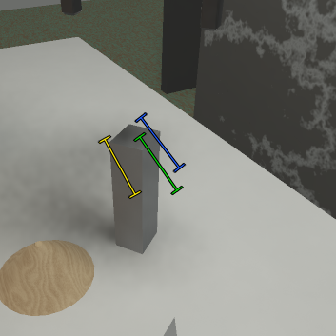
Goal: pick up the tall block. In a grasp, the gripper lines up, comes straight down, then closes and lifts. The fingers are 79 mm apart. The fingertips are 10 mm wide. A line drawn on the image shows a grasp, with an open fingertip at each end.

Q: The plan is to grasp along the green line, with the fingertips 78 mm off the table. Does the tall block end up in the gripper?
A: No
